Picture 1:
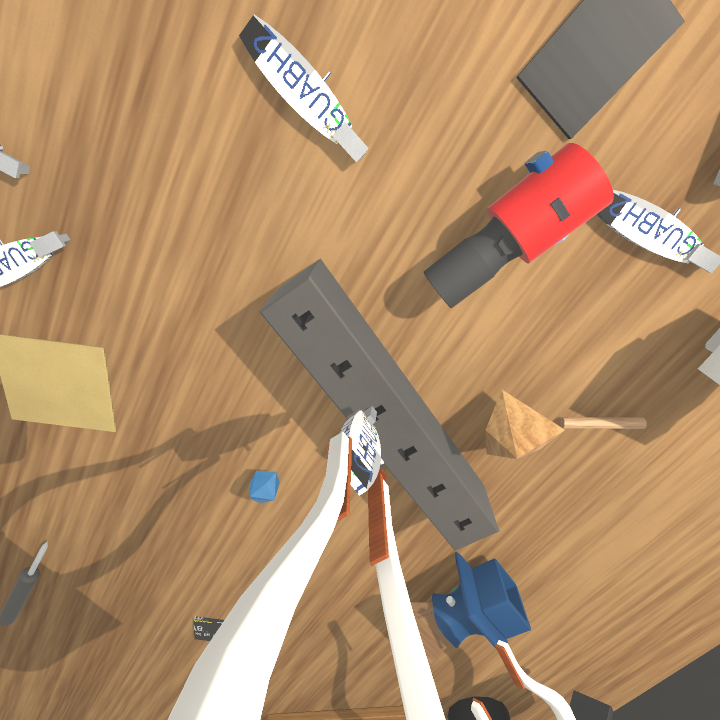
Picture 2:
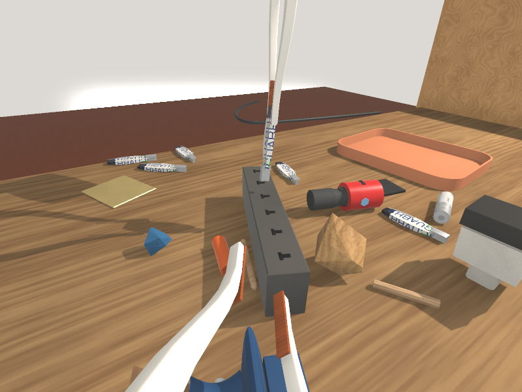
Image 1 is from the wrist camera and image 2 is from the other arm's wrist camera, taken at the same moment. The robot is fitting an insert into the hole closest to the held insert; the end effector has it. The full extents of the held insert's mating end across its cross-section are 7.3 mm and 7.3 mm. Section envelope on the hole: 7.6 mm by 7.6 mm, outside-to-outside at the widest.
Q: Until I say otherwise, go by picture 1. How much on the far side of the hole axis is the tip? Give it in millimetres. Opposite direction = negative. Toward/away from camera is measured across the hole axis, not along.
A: -6.0

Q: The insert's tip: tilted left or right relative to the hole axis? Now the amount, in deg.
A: right, 2.7 degrees

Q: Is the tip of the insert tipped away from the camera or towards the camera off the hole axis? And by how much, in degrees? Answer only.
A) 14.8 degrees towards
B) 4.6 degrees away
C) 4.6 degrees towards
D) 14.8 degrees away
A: D

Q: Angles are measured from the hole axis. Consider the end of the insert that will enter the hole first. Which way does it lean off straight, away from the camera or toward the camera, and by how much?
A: Away from the camera, 14.8°

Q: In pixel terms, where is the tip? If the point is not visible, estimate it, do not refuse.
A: (367, 413)

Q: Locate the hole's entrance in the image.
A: (376, 411)

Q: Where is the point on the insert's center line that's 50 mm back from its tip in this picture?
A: (357, 461)

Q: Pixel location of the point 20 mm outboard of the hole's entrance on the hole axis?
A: (376, 437)

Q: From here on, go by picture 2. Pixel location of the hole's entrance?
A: (265, 196)

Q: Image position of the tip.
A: (264, 180)

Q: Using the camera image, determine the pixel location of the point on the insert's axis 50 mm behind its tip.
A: (270, 121)

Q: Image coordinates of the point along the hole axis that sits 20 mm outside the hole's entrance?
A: (265, 175)

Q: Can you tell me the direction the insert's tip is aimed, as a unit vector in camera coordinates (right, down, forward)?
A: [-0.10, 0.96, 0.25]

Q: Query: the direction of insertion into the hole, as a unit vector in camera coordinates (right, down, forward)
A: [-0.02, 0.87, 0.49]

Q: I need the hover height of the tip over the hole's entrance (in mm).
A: 11.3 mm

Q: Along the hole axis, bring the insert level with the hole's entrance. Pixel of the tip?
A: (264, 192)

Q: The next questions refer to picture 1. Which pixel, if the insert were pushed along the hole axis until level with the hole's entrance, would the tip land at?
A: (368, 400)
